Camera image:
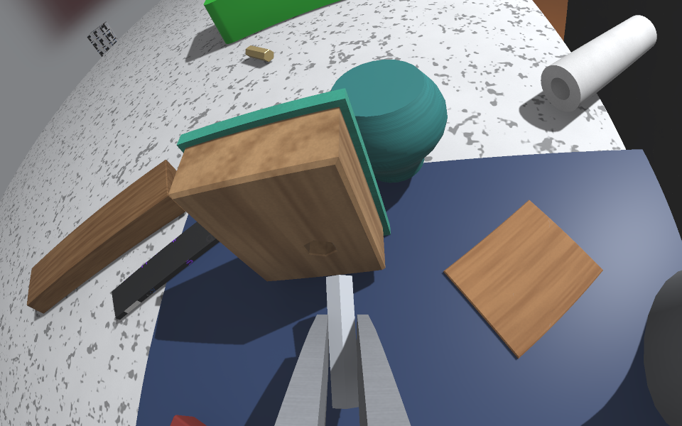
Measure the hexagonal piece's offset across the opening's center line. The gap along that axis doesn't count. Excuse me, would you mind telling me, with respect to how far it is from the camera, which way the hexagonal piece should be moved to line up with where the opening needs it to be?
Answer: Nearer the camera

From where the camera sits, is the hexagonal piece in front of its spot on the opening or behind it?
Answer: behind

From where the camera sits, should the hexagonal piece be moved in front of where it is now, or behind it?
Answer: in front

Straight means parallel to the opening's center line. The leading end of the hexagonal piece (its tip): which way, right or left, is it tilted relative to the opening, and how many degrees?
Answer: Left, 4°

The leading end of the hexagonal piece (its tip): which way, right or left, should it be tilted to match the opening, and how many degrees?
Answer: Right, 4°

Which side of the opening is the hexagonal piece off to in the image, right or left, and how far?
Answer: Right, 7.0 mm

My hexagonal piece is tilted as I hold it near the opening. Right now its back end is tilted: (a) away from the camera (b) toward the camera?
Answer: a
